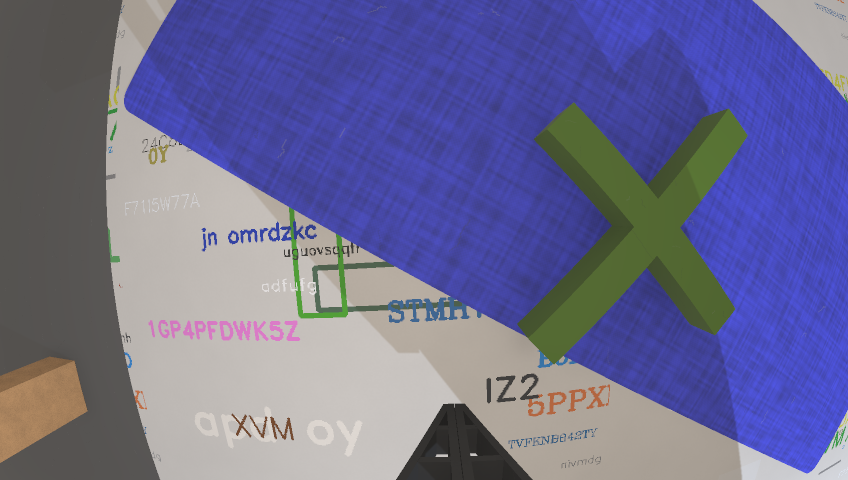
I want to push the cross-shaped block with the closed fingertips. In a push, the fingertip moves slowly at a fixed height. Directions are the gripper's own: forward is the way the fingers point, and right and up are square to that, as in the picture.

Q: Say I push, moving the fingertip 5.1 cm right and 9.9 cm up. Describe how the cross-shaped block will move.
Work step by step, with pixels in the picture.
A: The push goes from (453, 413) to (597, 136).
In the picture, it goes mostly up.
The center of mass is at (645, 226). Projected to the push's height, it's at (650, 226).
The push's line passes left of the center of mass.
Pushing up, left of the center of mass, turns it clockwise.
Answer: It slides, and turns clockwise by about 20° (seen from above).

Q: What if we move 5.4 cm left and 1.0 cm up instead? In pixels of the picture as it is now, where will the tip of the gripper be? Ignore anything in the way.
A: (307, 385)

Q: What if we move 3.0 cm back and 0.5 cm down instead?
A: (458, 472)

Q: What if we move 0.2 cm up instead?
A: (453, 408)
